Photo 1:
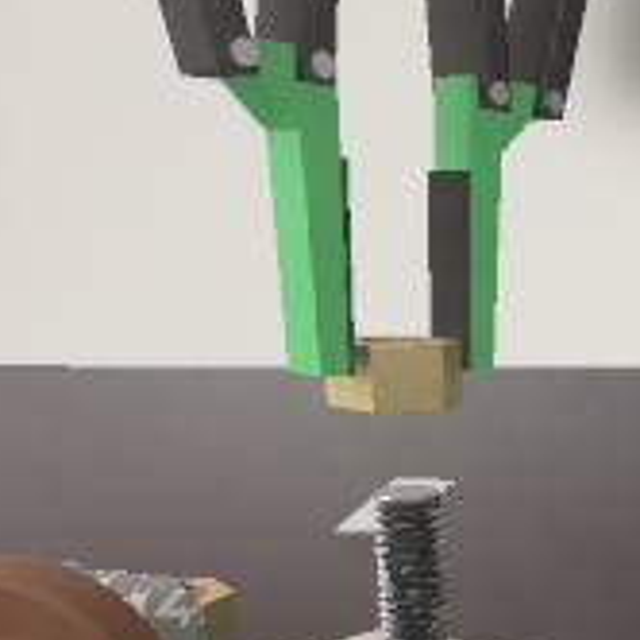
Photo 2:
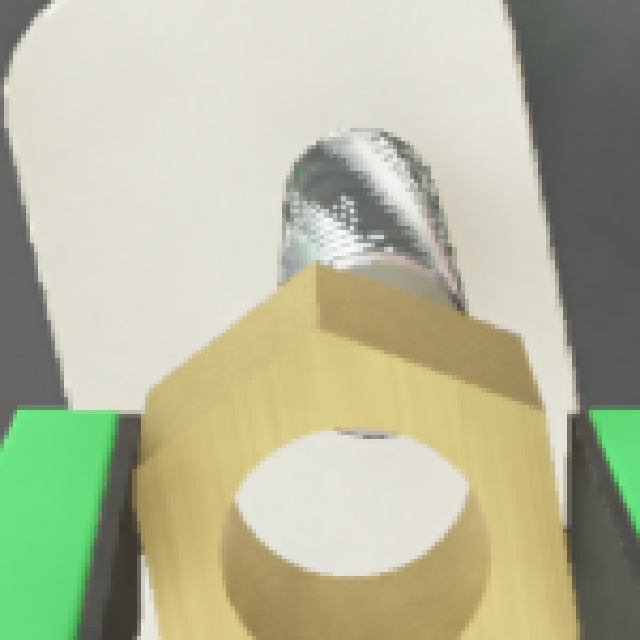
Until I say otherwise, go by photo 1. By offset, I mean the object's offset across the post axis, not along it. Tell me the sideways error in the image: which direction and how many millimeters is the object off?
Left, 1.7 mm

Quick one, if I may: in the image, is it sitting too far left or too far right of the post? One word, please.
left

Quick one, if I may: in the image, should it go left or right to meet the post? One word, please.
right

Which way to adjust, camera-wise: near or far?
Far.

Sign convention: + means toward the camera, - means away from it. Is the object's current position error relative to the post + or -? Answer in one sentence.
The error is +.
